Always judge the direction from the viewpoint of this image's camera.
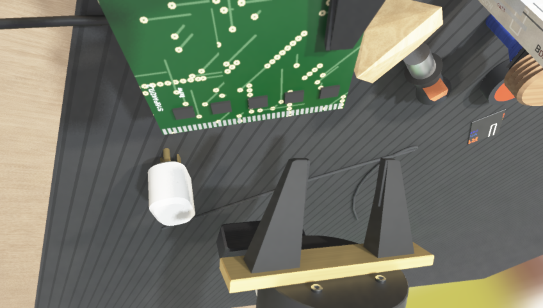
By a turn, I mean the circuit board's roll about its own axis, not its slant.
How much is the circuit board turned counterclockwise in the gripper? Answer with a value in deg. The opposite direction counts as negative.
9
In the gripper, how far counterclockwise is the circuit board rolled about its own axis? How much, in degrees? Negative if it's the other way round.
9
